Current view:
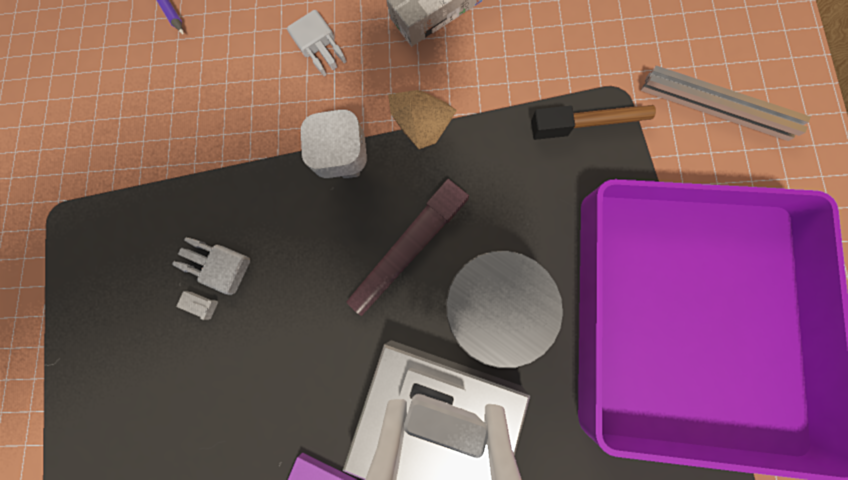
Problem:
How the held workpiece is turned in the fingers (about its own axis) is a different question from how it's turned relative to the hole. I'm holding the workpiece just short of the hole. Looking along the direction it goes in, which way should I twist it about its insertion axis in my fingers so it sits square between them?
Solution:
Counterclockwise
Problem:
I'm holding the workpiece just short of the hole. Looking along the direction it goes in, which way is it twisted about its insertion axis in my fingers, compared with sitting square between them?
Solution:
Clockwise
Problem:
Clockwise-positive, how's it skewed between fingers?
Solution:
+14.9°
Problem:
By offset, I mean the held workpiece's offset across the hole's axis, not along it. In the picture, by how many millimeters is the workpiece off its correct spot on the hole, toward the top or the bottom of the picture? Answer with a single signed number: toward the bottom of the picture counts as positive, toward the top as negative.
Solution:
-3 mm
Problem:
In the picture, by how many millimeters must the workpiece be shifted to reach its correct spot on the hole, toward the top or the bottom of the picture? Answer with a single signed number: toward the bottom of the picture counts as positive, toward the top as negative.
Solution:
+3 mm
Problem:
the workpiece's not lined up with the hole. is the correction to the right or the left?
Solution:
to the left
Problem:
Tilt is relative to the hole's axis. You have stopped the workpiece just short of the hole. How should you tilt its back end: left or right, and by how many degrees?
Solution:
Left, 4.1°
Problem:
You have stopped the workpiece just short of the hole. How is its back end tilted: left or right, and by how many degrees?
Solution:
Right, 4.1°
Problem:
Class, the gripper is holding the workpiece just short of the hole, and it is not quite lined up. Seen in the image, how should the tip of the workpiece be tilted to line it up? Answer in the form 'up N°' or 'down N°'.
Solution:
up 8.8°
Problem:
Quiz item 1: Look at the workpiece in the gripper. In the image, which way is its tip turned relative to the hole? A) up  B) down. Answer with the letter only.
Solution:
B
